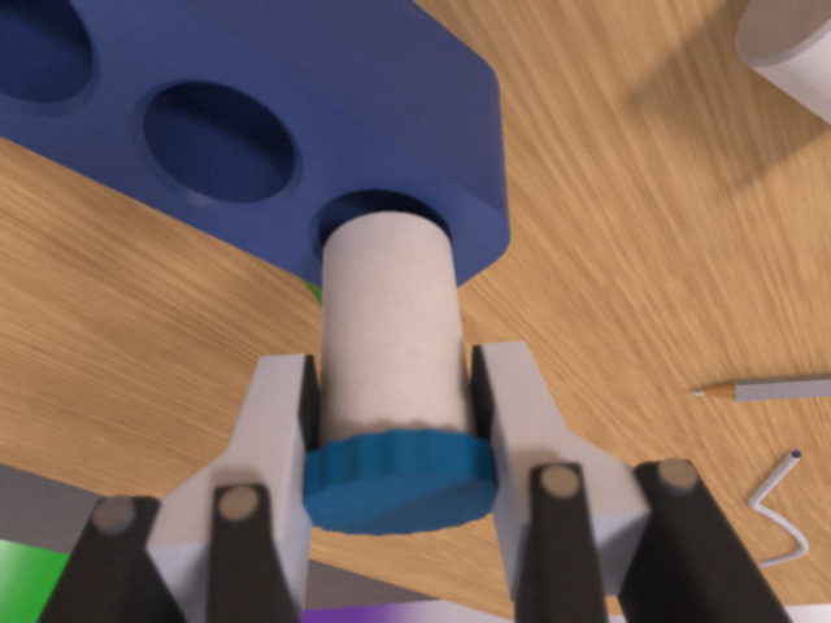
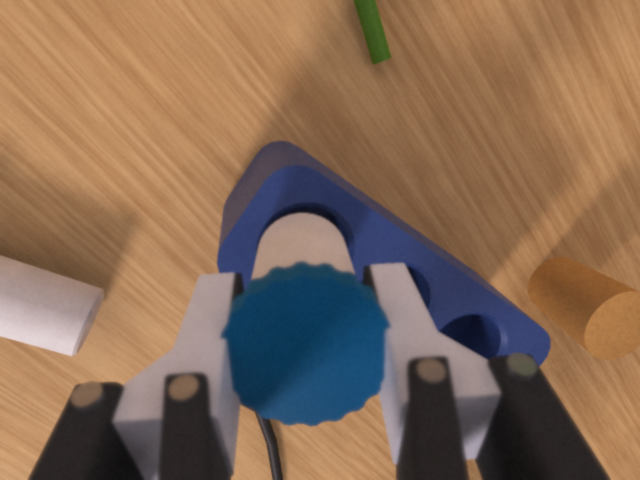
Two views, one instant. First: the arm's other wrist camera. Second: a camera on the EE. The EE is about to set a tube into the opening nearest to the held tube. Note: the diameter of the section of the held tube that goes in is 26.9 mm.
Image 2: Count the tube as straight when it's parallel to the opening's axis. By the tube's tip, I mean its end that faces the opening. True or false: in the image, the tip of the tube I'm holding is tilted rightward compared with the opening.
True

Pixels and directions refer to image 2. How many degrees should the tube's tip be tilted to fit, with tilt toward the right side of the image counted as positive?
-6°

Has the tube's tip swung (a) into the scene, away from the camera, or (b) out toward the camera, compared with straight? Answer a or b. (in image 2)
a

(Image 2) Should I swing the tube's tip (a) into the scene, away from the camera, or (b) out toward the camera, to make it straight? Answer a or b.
b

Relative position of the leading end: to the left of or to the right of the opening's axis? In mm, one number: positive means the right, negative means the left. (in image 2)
-1.7

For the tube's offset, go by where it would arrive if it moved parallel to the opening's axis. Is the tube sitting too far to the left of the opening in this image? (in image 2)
Yes
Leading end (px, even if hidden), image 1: (387, 253)
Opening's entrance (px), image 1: (380, 243)
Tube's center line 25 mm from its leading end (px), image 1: (393, 355)
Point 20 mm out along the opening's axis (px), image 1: (372, 319)
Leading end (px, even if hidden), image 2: (302, 254)
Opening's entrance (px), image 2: (306, 250)
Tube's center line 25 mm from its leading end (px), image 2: (304, 290)
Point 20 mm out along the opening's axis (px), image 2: (316, 277)
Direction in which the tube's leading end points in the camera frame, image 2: [-0.06, -0.33, 0.94]
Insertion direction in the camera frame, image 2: [-0.17, -0.34, 0.92]
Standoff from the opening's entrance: 3.0 mm
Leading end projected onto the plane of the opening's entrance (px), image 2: (301, 251)
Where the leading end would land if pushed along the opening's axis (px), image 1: (388, 243)
